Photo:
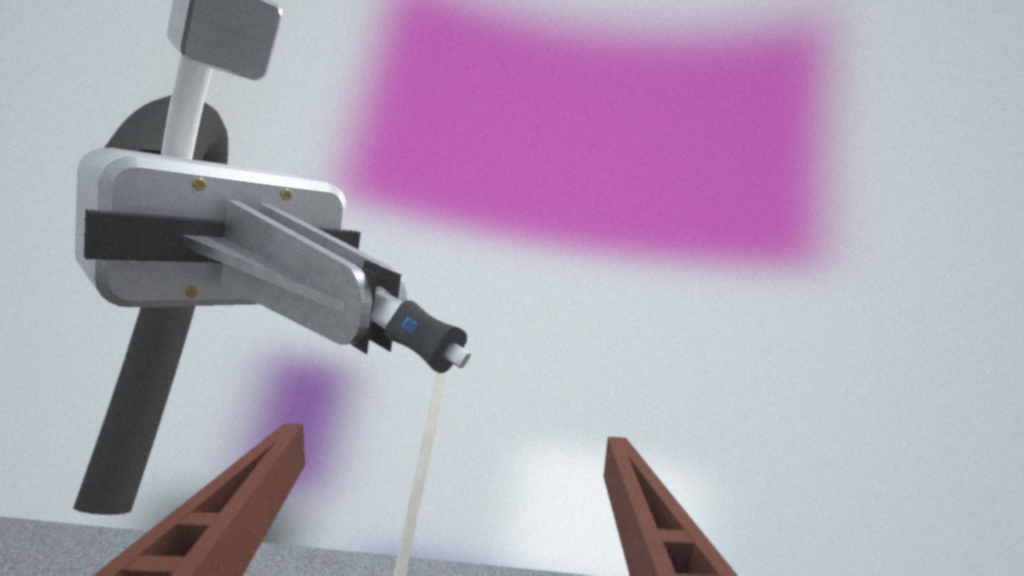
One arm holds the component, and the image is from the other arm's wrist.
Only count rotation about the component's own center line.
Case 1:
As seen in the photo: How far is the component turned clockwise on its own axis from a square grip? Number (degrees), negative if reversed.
29
